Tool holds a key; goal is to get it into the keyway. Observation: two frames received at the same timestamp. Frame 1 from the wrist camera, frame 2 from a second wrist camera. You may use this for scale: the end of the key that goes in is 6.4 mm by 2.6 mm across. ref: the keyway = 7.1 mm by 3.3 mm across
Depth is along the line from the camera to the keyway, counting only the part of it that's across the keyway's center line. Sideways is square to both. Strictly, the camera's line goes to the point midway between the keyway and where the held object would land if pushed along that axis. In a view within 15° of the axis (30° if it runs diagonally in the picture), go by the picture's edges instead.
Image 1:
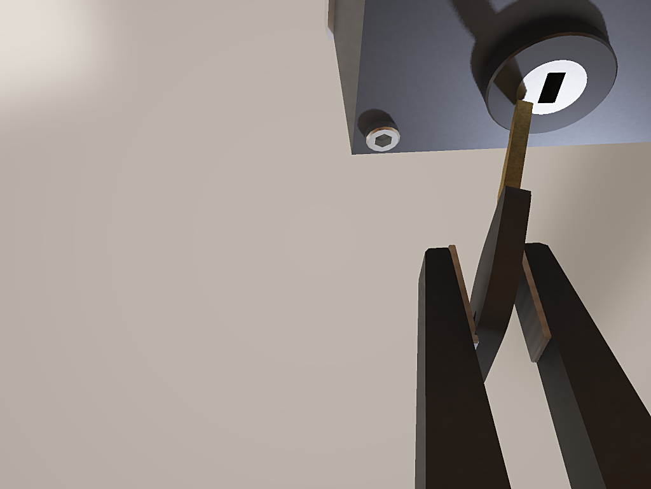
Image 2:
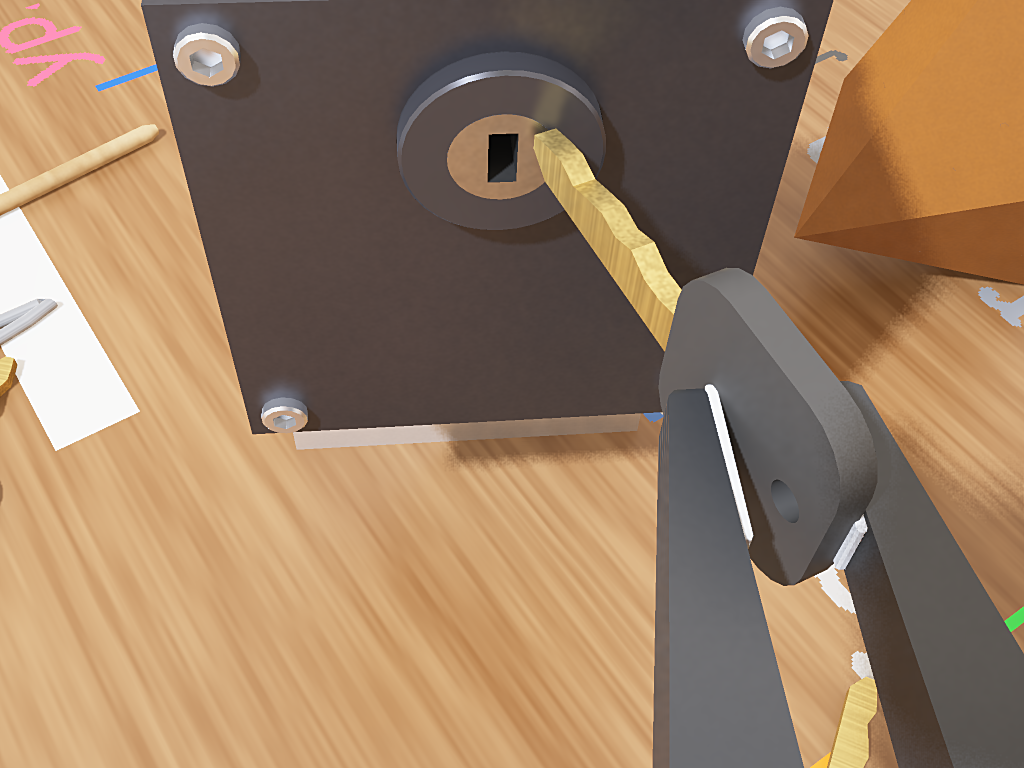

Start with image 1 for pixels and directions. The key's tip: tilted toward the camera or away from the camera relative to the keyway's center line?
away
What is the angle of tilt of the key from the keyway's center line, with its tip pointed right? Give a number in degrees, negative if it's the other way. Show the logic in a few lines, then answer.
Tip at (523,104)
50 mm back along its center line: (484,333)
If it were straight, that would be at (614,350)
The difference has a component of 111.2 px left
At about 7.42 px/mm, that's 111.2 / 7.42 = 15.0 mm
Its tail end leans asin(15.0 / 50) = 17° that way, so its tip points right
Answer: 17
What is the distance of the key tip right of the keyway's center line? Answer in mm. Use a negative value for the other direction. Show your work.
Tip at (523,104), keyway at (551,88)
Gap along the axis ≈ 0.6 mm
Pushed straight in, it lands at (522,102)
Its miss has a component of 32.2 px left
Scale that way ≈ 5.92 px/mm
Offset = 32.2 / 5.92 = 5.4 mm
Answer: -5.4
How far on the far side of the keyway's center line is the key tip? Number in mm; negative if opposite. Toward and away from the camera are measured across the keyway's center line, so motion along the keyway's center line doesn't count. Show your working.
Image 1: tip at (523,104), keyway at (551,88)
Image 2: tip at (544,138), keyway at (502,158)
Let g be the gap along the axis, d the offset away from image 1's camera, and s the offset to the right in image 1
s ≈ -5.4 mm
In image 1 it looks 0.7 mm out along the axis: 0.72 g + 0.69 d + 0.02 s = 0.7
In image 2 it looks -1.5 mm out along the axis: 0.67 g - 0.68 d + 0.29 s = -1.5
Solving: g = 0.6 mm, d = 0.5 mm
Answer: 0.5
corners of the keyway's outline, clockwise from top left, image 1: (547,72), (566,71), (554,102), (537,103)
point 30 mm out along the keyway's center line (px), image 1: (605,219)
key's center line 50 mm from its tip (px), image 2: (808,502)
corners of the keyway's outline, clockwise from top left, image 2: (488,134), (518,132), (516,181), (487,182)
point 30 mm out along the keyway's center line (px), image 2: (529,371)
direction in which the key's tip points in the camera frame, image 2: [-0.44, -0.73, 0.52]
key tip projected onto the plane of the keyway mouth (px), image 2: (544,134)
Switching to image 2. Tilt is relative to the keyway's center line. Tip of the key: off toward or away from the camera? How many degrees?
Toward, 5°
